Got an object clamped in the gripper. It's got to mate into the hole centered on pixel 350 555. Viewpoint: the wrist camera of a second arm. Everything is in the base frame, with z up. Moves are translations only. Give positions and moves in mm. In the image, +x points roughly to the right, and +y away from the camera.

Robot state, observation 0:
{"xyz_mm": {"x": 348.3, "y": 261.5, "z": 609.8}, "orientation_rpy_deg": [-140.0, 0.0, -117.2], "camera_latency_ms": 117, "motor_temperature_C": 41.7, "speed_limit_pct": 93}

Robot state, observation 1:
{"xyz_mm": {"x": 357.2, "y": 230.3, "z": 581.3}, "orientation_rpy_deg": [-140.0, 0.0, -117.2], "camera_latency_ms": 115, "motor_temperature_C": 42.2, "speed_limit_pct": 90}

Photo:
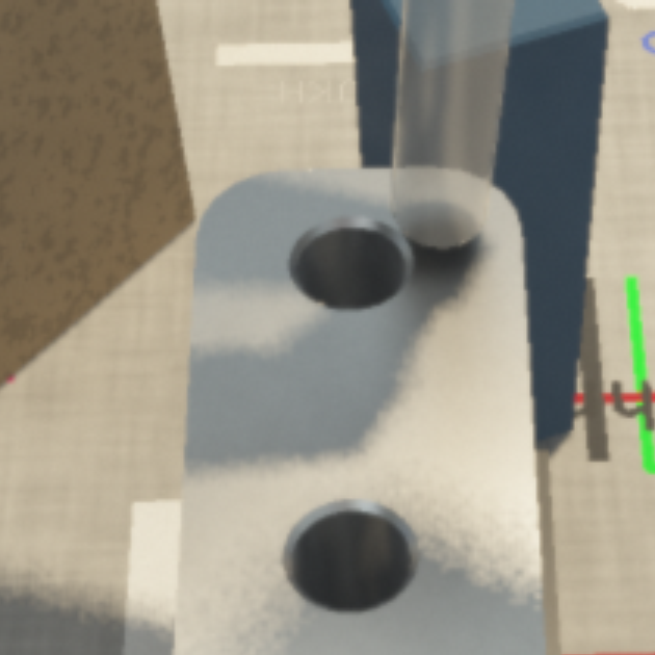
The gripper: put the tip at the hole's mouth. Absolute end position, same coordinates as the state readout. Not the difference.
{"x": 348.4, "y": 191.6, "z": 579.2}
